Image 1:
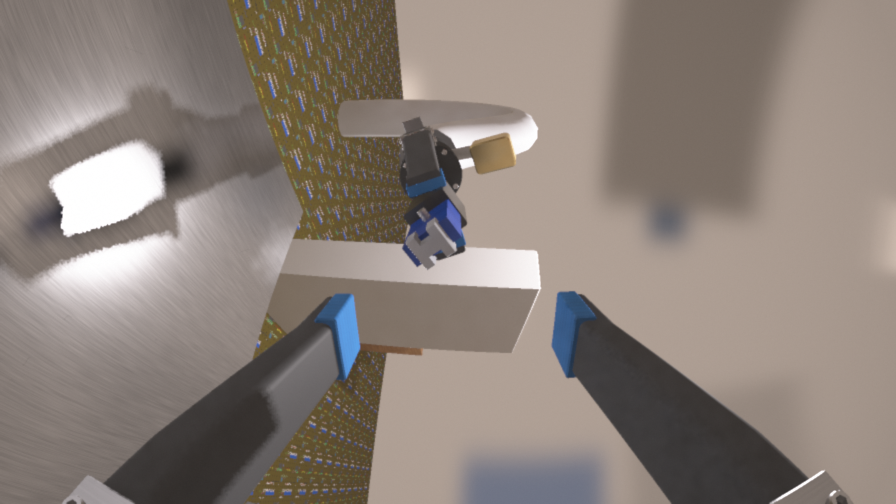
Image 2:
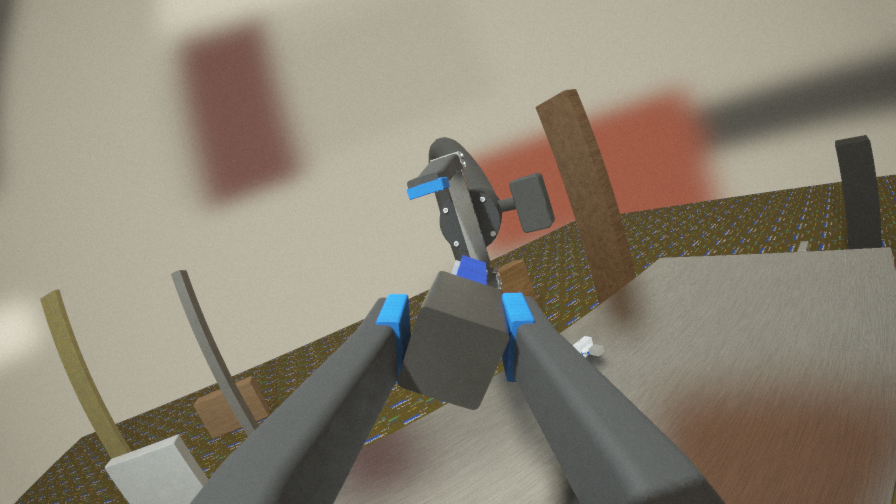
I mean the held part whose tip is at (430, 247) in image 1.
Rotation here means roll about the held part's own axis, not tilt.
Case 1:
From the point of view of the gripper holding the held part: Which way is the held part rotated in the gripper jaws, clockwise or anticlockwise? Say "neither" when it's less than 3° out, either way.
Clockwise
